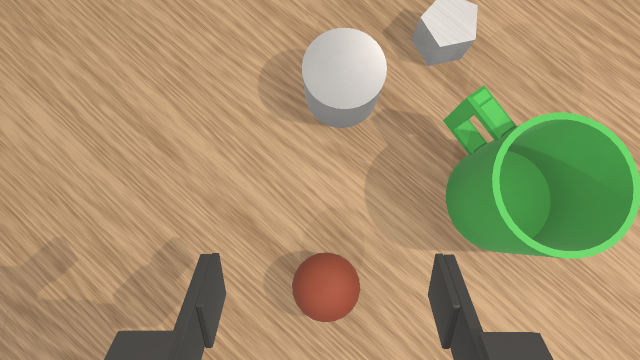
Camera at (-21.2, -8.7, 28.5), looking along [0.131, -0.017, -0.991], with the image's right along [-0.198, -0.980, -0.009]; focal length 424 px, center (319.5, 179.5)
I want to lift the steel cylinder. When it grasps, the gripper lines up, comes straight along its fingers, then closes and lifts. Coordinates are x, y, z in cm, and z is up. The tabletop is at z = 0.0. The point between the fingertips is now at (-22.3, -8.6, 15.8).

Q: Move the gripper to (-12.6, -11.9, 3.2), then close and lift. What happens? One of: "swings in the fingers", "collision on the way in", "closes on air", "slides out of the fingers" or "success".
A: success
